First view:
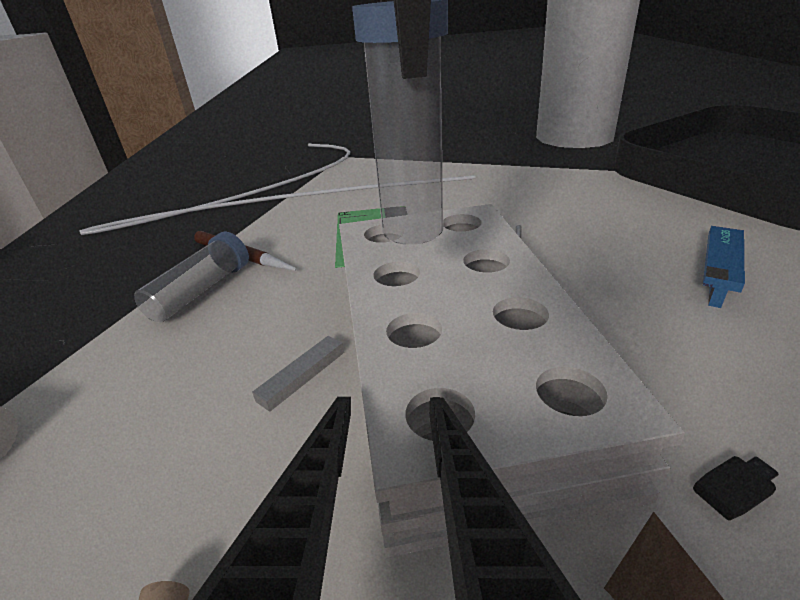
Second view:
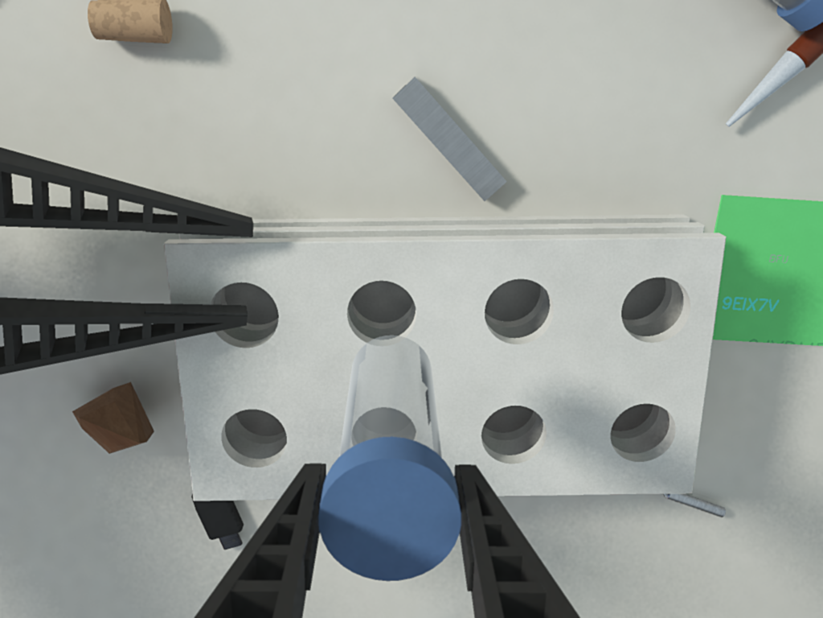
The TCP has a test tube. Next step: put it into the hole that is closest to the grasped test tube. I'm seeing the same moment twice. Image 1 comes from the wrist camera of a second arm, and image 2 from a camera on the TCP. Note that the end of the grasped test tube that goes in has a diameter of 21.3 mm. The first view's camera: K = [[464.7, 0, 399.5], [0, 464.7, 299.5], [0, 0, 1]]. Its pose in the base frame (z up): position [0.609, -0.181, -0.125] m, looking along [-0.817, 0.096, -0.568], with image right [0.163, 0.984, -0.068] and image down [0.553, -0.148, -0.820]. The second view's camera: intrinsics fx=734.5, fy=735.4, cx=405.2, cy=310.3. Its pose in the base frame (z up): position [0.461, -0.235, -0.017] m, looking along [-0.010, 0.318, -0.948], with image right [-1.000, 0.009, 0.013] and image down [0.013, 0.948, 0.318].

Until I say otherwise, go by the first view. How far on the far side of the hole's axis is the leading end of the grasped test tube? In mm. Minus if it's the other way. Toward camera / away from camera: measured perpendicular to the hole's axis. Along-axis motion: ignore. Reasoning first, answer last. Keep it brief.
The first view: leading end at (413, 231), hole at (414, 329)
The second view: leading end at (391, 371), hole at (381, 313)
Let g be the gap along the axis, d the offset away from the first view's camera, and s the offset to the right in the first view
s ≈ 1.8 mm
In the first view it looks 34.3 mm out along the axis: 0.78 g + 0.62 d = 34.3
In the second view it looks 3.5 mm across the axis (right is positive): 1.0 d - 0.08 s = 3.5
Solving: g = 41.1 mm, d = 3.6 mm
=> 3.6

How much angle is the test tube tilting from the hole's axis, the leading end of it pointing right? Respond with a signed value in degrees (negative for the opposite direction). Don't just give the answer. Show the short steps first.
Leading end at (413, 231)
30 mm back along its center line: (408, 145)
If it were straight, that would be at (408, 145)
The difference has a component of 0.0 px right
At about 3.18 px/mm, that's 0.0 / 3.18 = 0.0 mm
Its tail end leans asin(0.0 / 30) = 0° that way
=> 0
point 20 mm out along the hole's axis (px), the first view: (411, 287)
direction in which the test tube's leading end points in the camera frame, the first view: [0.07, 0.82, 0.57]
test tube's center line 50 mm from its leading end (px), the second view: (390, 469)
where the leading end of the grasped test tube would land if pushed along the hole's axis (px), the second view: (392, 320)
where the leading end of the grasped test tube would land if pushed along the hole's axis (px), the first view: (418, 323)

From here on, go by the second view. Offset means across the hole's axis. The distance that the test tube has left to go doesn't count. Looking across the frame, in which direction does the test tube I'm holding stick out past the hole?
To the right.

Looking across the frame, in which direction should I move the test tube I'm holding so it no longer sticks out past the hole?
To the left.
